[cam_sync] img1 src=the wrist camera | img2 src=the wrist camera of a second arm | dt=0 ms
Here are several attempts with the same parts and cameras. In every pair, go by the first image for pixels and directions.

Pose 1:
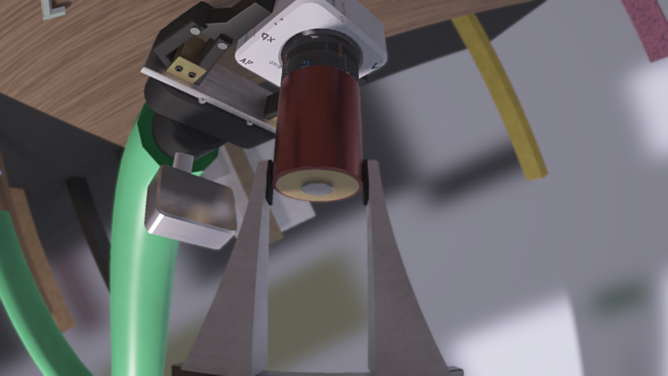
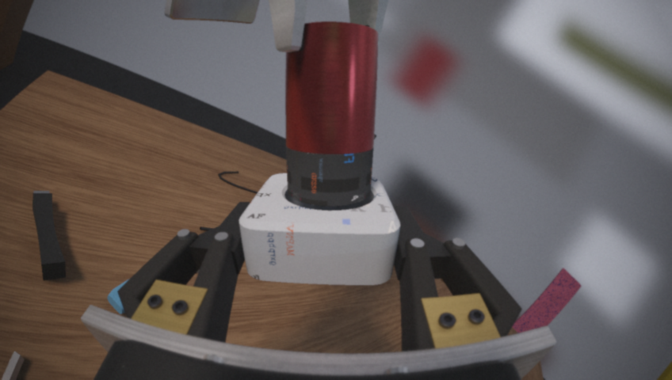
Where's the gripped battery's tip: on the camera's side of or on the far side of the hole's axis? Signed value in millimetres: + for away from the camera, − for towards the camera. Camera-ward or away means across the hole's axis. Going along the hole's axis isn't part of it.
-0.2

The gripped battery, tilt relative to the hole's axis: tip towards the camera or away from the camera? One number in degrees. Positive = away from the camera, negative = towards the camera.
0

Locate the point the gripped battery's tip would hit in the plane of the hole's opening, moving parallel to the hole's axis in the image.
(320, 58)

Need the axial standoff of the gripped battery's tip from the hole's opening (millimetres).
0.2

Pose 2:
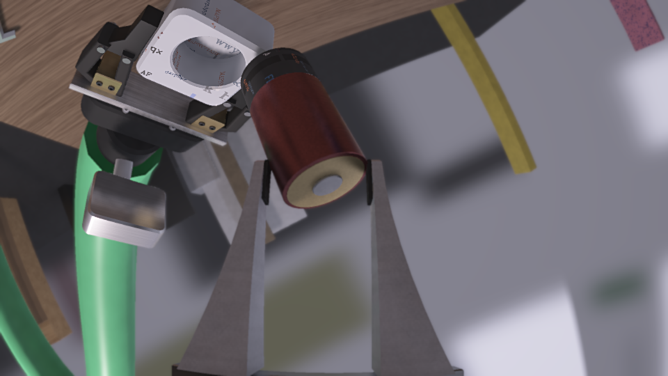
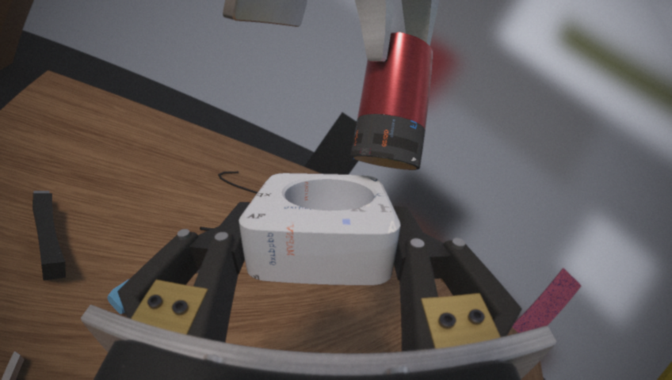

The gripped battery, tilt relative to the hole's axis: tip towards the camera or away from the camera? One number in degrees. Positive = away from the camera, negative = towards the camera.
+14

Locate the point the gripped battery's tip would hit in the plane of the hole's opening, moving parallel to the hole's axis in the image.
(276, 66)

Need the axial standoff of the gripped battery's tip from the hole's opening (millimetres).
6.7

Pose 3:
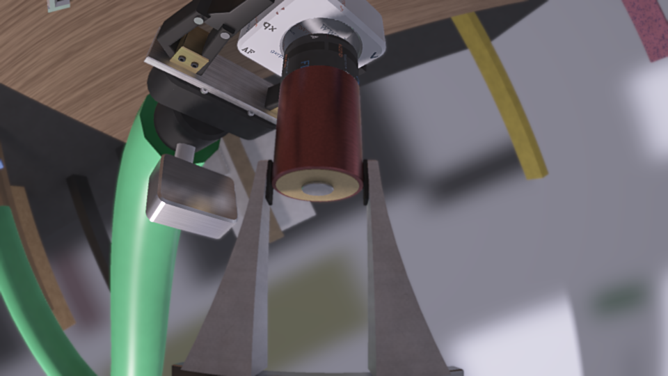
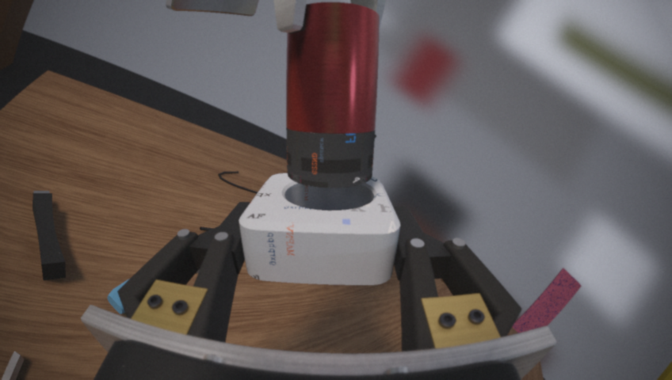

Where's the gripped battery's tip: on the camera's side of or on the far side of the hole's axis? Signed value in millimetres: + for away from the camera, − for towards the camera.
0.0

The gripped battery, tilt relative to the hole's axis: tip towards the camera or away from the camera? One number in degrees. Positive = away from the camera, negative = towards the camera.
0

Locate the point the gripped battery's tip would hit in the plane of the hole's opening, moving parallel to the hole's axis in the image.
(321, 48)

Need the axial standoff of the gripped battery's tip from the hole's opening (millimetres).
6.9

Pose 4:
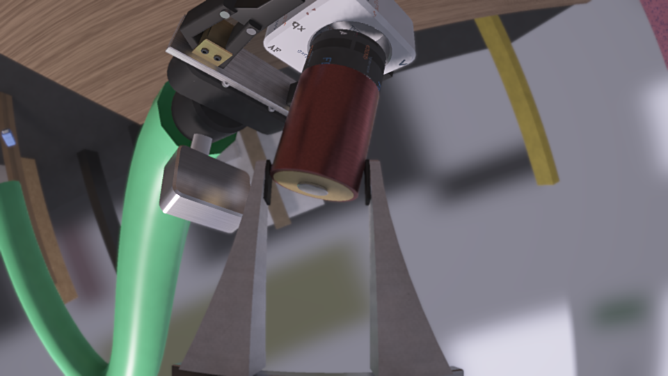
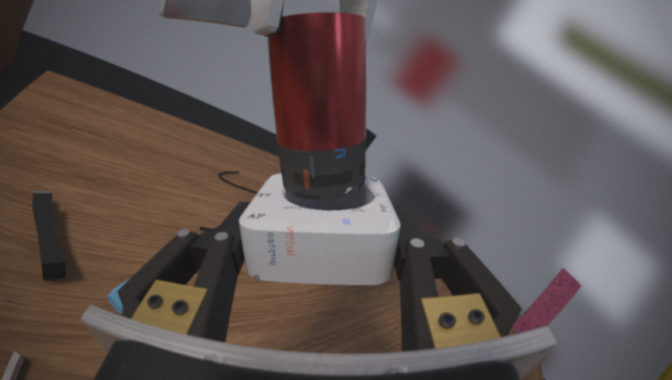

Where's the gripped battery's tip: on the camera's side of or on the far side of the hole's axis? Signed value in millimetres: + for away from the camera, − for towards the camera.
-2.9

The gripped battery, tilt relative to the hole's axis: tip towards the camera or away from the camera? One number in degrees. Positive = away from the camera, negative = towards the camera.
-4

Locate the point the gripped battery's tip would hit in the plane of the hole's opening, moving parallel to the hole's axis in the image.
(348, 47)

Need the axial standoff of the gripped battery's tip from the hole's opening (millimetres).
4.2
